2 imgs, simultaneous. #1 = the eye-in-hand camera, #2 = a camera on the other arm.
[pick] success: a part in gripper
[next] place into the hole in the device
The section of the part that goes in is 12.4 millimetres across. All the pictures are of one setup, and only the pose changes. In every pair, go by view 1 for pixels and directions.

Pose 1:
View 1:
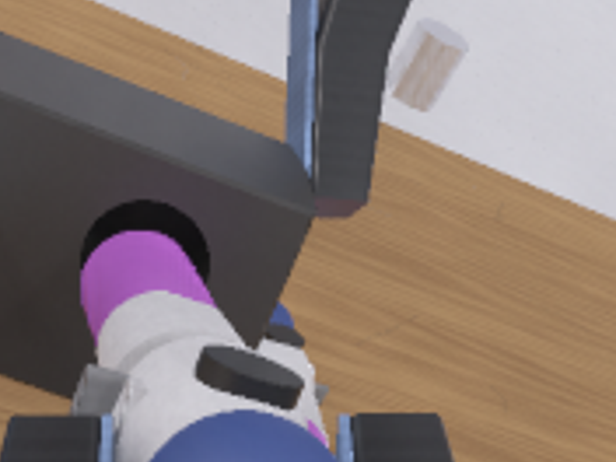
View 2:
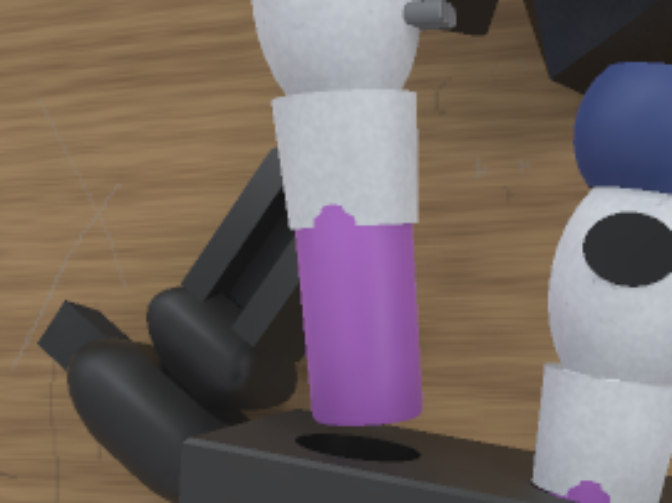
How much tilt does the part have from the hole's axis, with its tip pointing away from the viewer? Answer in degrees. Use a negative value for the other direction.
2
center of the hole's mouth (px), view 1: x=145, y=263
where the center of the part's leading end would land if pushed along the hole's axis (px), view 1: x=138, y=274
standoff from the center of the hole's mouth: 3.4 mm

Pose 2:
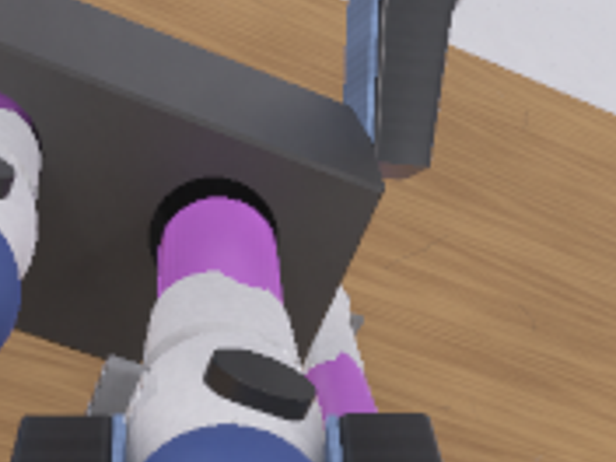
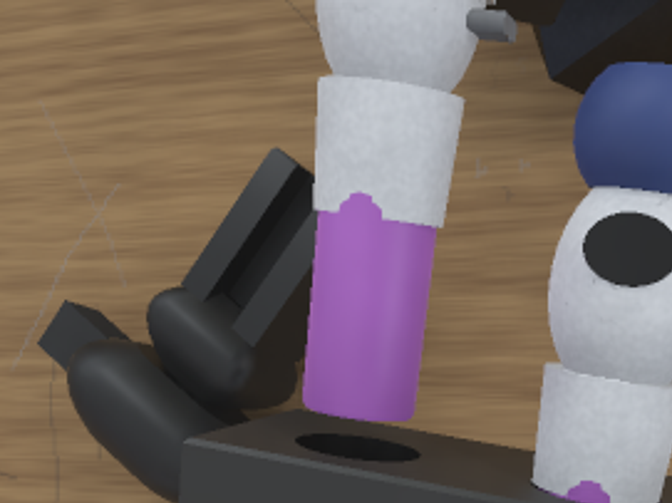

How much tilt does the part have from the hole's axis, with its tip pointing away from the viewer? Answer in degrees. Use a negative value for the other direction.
0
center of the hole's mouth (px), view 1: x=213, y=238
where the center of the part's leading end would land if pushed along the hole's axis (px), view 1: x=217, y=236
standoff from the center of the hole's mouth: 4.1 mm

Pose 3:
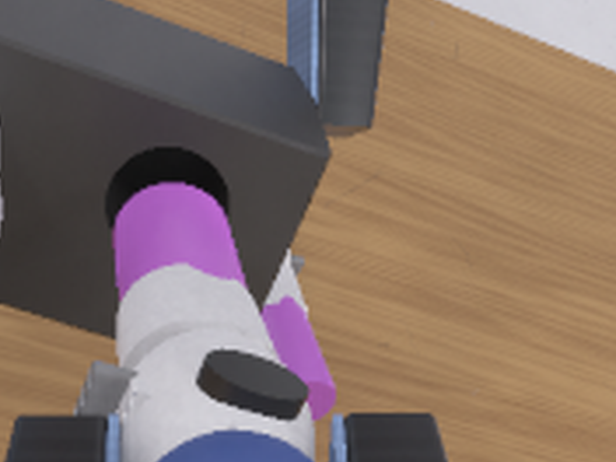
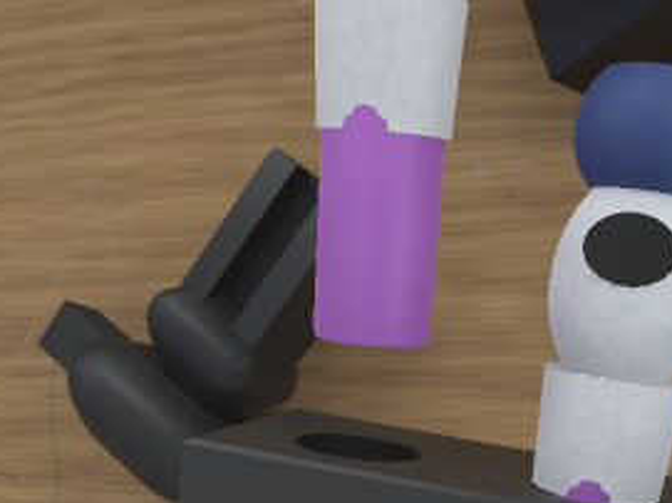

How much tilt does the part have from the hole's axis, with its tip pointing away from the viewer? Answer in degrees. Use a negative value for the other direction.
1
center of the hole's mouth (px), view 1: x=167, y=205
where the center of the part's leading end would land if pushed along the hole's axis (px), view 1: x=166, y=190
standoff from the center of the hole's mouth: 12.0 mm
